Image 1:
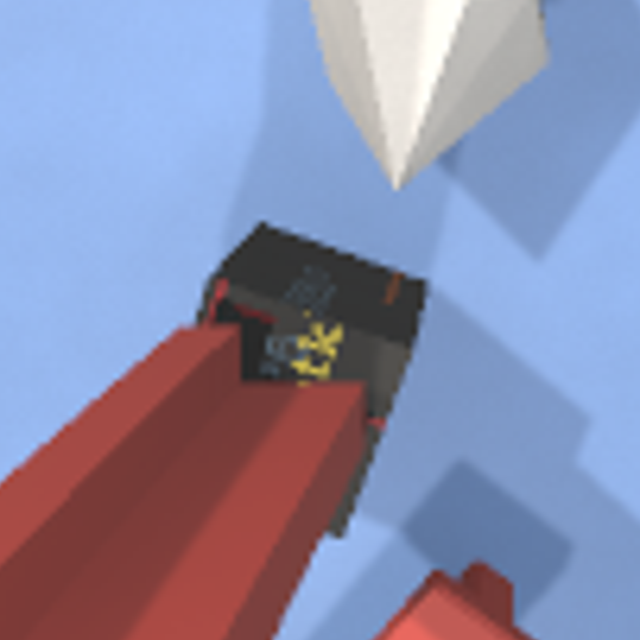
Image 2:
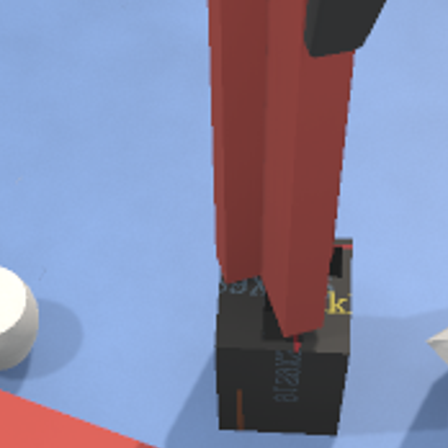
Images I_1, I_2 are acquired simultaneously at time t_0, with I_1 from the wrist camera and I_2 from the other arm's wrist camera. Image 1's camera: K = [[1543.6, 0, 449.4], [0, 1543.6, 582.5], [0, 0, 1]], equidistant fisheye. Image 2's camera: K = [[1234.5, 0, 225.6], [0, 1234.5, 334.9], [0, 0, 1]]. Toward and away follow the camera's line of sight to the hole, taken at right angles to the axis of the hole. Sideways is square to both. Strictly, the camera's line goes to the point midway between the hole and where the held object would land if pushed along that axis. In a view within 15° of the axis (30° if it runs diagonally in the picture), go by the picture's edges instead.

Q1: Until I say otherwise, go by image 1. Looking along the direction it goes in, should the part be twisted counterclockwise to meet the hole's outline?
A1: No.
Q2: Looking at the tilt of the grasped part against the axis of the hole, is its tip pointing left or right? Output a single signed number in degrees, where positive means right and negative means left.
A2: +3
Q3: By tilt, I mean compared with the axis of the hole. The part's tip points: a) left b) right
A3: b
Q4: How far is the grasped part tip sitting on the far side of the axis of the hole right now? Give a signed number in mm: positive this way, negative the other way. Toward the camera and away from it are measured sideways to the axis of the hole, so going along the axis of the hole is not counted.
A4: -0.1
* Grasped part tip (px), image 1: [276, 412]
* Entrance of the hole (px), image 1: [276, 411]
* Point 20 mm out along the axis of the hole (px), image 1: [254, 456]
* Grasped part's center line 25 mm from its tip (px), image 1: [237, 466]
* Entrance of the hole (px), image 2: [284, 291]
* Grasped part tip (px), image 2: [285, 289]
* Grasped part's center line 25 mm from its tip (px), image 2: [289, 223]
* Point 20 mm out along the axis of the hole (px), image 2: [287, 244]
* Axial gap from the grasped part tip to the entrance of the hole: 1.0 mm
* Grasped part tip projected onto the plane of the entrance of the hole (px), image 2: [285, 291]
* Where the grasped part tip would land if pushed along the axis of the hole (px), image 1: [277, 410]
